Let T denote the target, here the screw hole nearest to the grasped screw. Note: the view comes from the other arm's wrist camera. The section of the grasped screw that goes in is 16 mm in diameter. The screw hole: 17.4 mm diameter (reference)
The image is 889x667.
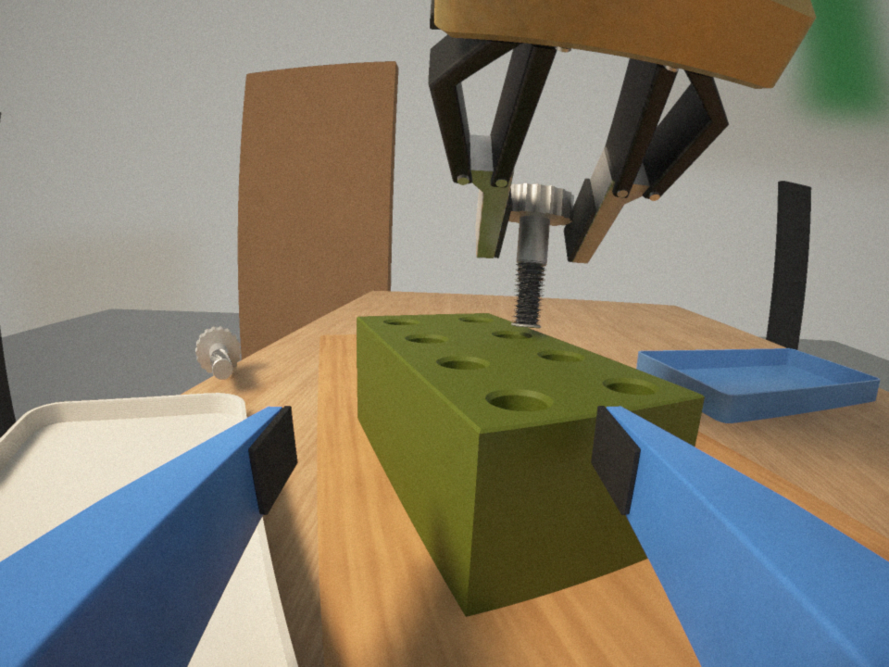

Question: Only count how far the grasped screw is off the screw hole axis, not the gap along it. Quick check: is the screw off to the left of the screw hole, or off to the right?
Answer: It's off to the right.
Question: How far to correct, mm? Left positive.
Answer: 7 mm
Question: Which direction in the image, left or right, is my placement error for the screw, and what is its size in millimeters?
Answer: Right, 7 mm
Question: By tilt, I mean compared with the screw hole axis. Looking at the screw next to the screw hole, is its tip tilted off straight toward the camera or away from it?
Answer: Its tip is tilted off toward the camera.
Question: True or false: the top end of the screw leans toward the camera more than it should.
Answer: False
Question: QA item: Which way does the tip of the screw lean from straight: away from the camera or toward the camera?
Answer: The tip leans 8° toward the camera.
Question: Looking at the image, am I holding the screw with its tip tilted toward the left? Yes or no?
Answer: Yes
